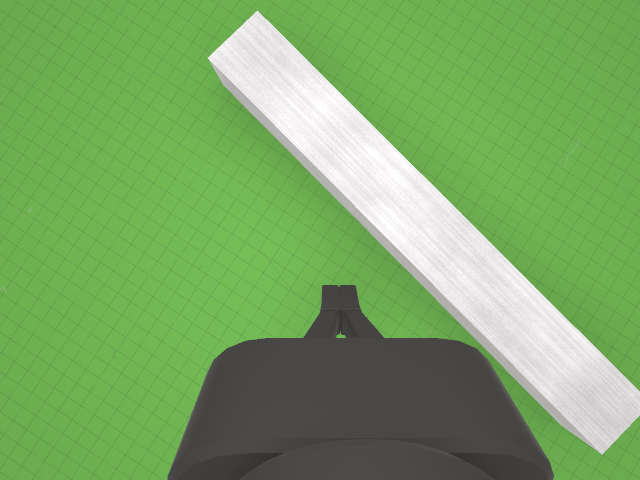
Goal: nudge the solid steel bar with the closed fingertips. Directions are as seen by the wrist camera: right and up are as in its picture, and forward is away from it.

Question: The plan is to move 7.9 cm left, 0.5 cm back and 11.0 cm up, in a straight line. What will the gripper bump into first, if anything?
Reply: Nothing

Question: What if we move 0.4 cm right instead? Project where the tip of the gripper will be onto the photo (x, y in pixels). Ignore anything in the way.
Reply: [346, 297]

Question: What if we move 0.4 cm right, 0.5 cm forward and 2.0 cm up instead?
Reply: [345, 255]

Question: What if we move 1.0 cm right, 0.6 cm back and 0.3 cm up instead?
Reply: [360, 293]

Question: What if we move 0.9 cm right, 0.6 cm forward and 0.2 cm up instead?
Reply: [355, 291]
